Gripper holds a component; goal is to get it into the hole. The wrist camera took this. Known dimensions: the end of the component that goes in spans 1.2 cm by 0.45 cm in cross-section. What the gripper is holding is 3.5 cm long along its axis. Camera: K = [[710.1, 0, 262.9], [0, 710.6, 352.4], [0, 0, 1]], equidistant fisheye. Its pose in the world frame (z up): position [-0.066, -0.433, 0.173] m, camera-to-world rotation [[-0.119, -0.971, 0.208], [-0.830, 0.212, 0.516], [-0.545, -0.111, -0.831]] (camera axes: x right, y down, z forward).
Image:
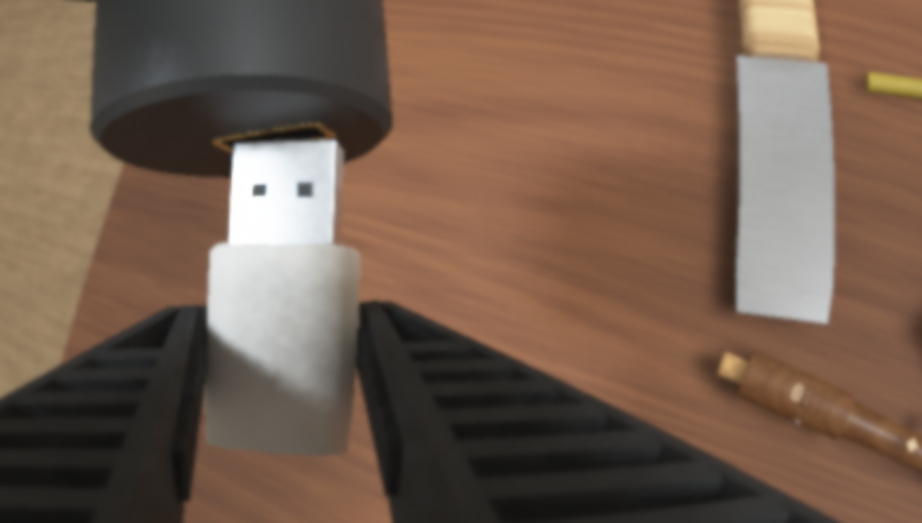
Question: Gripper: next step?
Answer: Tilt the component's rear end 4° right and 3° towards the camera, pivoting on its tip. Roll it 7° counterclockwise, as seen from its rear end. Move the component 1.8 mm left and 2.0 mm away from the camera. Then guide it straight in.
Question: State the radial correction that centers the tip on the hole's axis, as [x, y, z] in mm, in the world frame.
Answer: [0.6, 2.5, -0.8]
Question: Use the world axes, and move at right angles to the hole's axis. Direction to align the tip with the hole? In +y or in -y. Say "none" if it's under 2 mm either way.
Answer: +y
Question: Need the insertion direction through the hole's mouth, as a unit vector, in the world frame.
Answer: [0.98, -0.19, 0.11]
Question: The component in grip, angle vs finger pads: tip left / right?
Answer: Right
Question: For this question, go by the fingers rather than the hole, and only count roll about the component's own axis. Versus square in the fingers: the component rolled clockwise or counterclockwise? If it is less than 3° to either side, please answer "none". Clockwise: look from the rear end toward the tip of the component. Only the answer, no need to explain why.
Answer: Counterclockwise
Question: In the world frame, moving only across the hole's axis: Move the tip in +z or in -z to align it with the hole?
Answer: -z
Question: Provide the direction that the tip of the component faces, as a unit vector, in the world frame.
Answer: [0.96, -0.26, 0.12]
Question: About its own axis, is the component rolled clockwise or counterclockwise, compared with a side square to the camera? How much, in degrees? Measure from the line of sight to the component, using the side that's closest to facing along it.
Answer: Counterclockwise, 16°
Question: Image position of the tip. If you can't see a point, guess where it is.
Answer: (289, 145)
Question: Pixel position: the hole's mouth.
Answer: (273, 138)
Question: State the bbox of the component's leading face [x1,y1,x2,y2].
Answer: [233, 139, 343, 152]
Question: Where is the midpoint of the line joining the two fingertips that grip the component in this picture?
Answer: (280, 323)
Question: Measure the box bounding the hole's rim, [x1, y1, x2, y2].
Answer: [217, 125, 329, 151]
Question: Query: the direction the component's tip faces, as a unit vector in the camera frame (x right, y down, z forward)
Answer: [0.04, -1.00, -0.03]
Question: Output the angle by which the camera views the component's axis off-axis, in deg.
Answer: 75°
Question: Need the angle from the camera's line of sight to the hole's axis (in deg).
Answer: 72°
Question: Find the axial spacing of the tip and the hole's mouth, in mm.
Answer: 1.6 mm
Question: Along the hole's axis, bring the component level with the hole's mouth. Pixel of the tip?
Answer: (288, 133)
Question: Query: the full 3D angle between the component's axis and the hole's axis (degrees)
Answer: 5°
